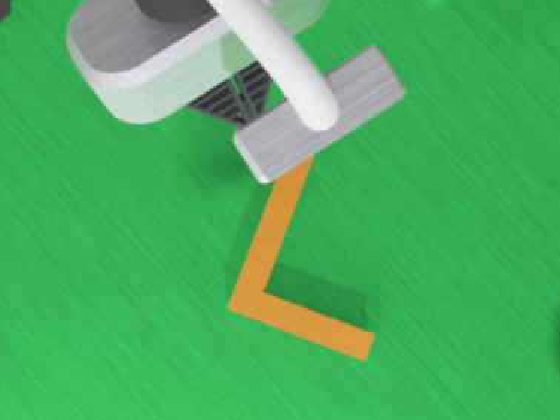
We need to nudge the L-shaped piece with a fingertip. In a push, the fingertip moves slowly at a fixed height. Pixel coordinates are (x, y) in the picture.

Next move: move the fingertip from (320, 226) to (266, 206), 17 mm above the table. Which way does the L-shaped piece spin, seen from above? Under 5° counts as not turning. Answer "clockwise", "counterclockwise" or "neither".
counterclockwise
